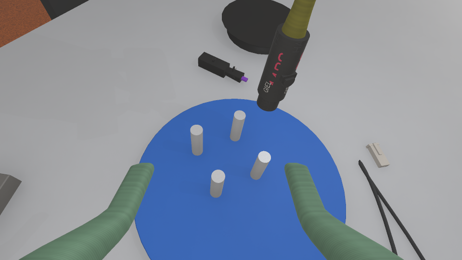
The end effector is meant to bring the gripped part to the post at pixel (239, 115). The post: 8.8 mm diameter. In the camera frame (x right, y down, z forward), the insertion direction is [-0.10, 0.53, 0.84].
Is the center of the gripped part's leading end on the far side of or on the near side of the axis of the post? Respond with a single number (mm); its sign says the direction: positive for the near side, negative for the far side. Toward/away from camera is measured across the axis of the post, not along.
-9.9
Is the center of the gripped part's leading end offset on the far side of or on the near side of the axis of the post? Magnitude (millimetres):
far side, 9.9 mm
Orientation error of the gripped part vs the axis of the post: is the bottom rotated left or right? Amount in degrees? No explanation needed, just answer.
0 degrees
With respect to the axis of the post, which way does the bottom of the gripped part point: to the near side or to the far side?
near side
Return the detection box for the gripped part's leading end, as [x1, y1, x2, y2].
[256, 96, 277, 111]
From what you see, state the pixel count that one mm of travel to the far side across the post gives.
1.1
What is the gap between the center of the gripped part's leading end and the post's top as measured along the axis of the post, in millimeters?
9.5 mm
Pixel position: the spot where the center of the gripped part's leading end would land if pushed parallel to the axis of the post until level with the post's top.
(264, 111)
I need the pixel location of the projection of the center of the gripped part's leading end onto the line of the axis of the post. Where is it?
(241, 107)
